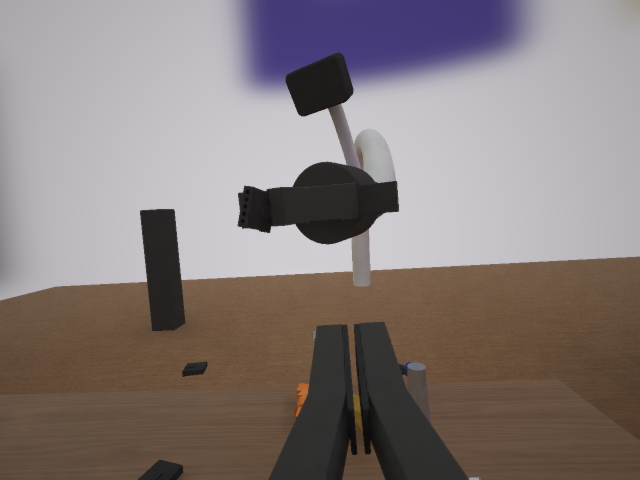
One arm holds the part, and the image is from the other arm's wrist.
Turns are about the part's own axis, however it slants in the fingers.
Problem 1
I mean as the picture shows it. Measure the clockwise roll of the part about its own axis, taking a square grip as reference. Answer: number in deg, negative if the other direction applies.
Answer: 10.8

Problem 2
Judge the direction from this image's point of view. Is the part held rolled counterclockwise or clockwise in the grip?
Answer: Clockwise

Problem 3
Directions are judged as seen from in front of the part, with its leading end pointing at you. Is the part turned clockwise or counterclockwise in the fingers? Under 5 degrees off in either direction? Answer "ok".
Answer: Clockwise
